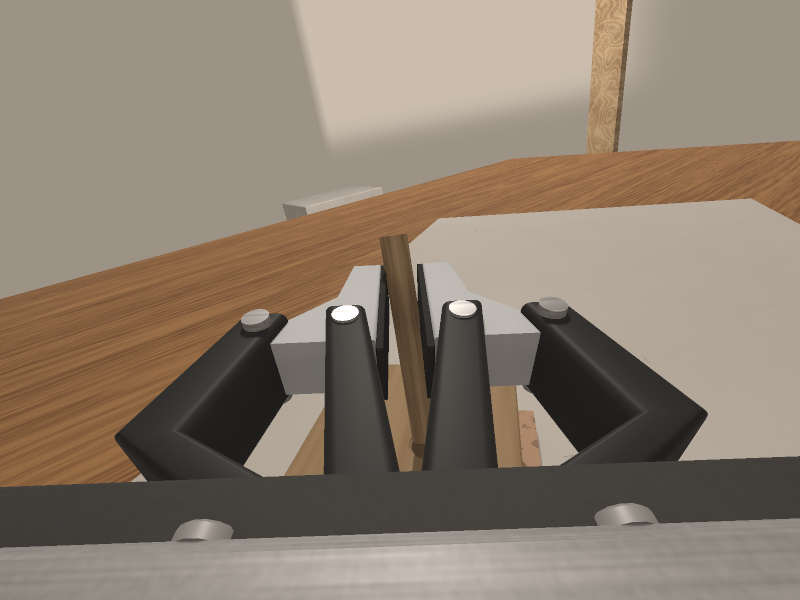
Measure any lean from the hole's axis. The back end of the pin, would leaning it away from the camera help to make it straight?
No
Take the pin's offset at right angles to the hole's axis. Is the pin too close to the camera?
Yes.
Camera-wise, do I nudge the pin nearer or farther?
farther
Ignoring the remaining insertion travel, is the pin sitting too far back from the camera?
No.
